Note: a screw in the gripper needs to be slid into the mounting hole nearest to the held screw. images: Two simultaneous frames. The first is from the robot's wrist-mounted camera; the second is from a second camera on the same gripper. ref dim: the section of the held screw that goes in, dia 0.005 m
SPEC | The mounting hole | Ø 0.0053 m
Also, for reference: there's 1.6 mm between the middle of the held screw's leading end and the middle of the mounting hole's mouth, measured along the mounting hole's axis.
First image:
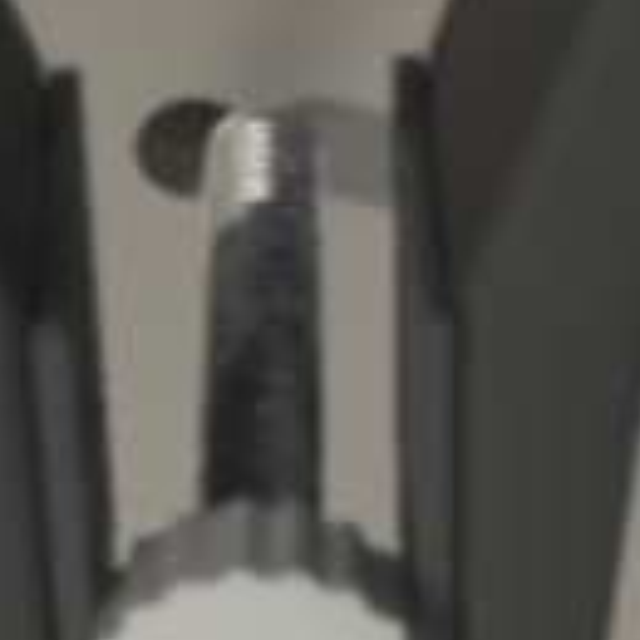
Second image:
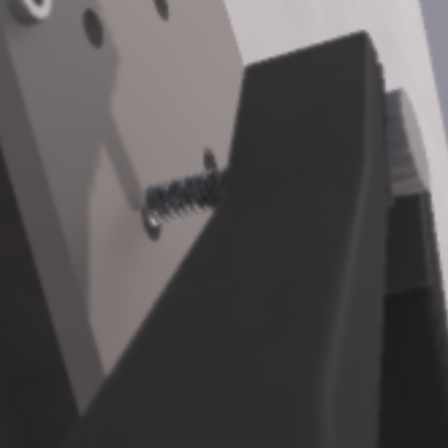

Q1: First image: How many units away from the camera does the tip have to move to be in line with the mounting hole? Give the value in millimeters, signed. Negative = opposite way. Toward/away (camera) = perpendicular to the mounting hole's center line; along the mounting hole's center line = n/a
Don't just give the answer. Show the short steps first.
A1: The first image: tip at [264, 152], mounting hole at [194, 148]
The second image: tip at [151, 205], mounting hole at [151, 220]
Let g be the gap along the axis, d the offset away from the first image's camera, and s the offset to the right in the first image
s ≈ 3.0 mm
In the first image it looks 0.2 mm out along the axis: 0.56 g + 0.83 d - 0.01 s = 0.2
In the second image it looks 0.4 mm out along the axis: 0.91 g + 0.31 d - 0.27 s = 0.4
Solving: g = 1.6 mm, d = -0.8 mm
Answer: 0.8

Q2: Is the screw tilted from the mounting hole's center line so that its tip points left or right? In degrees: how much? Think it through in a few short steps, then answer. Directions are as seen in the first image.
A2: Tip at [264, 152]
20 mm back along its center line: [260, 450]
If it were straight, that would be at [274, 450]
The difference has a component of 13.9 px left
At about 26.26 px/mm, that's 13.9 / 26.26 = 0.5 mm
Its back end leans asin(0.5 / 20) = 1° that way, so its tip points right
Answer: right, 1 degree

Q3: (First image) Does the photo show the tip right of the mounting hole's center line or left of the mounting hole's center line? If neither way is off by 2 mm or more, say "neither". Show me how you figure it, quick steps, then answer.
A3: Tip at [264, 152], mounting hole at [194, 148]
Gap along the axis ≈ 1.6 mm
Pushed straight in, it lands at [263, 131]
Its miss has a component of 69.0 px right
Scale that way ≈ 23.25 px/mm
Offset = 69.0 / 23.25 = 3.0 mm
Answer: right
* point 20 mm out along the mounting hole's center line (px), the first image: [197, 442]
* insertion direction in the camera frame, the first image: [-0.03, -0.63, 0.77]
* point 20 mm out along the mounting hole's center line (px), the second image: [300, 178]
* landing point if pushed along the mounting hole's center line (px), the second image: [140, 208]
